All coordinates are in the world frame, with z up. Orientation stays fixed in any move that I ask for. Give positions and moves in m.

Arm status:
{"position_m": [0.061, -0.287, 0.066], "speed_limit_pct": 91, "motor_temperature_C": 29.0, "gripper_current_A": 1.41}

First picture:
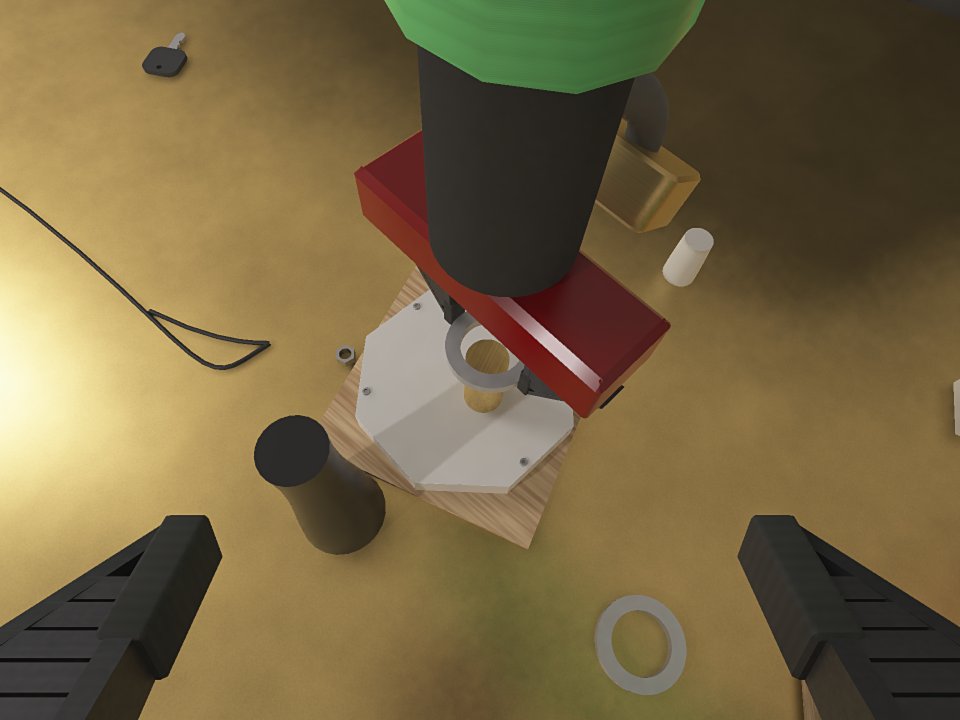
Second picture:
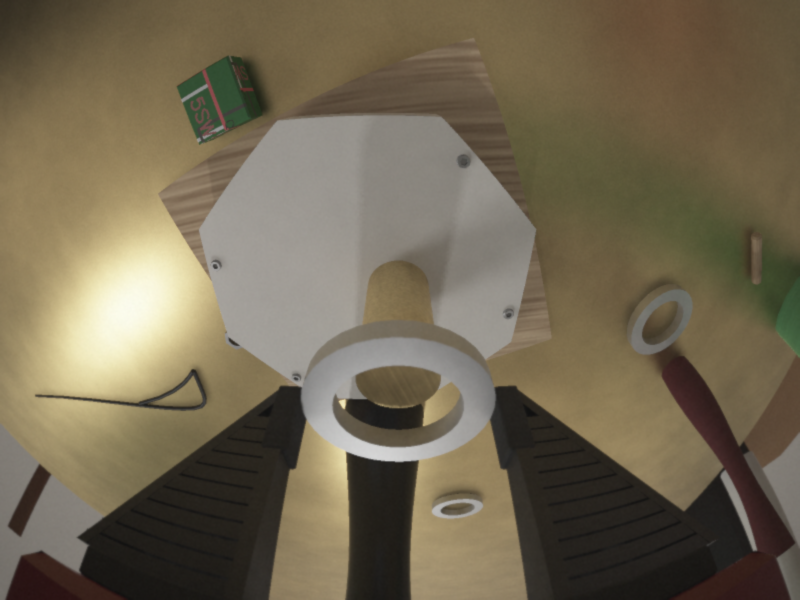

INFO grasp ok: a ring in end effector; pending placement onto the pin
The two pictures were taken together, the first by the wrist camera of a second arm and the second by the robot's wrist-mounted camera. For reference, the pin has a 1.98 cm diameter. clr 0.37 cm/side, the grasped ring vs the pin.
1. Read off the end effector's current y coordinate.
-0.287 m
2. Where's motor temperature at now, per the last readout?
29.0 C
